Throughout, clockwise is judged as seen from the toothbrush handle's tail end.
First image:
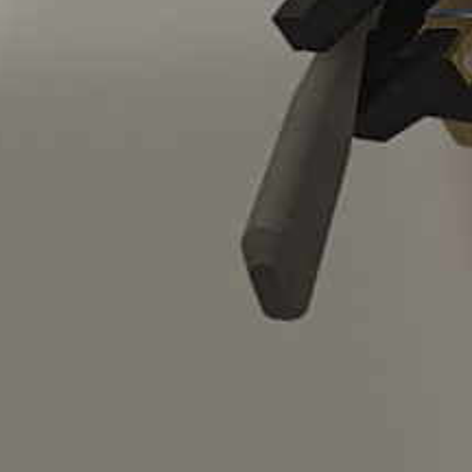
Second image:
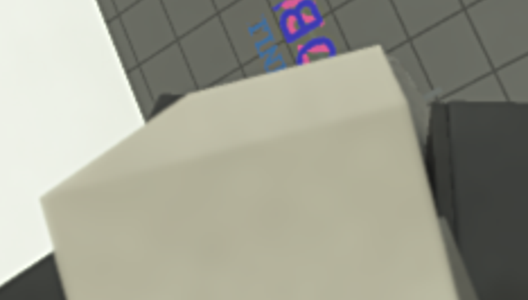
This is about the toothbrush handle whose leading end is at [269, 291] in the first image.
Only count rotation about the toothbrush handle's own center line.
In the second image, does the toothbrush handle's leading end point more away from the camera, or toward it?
away

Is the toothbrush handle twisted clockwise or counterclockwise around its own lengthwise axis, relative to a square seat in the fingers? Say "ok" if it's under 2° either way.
counterclockwise

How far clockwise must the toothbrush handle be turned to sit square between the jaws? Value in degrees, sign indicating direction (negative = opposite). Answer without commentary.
16
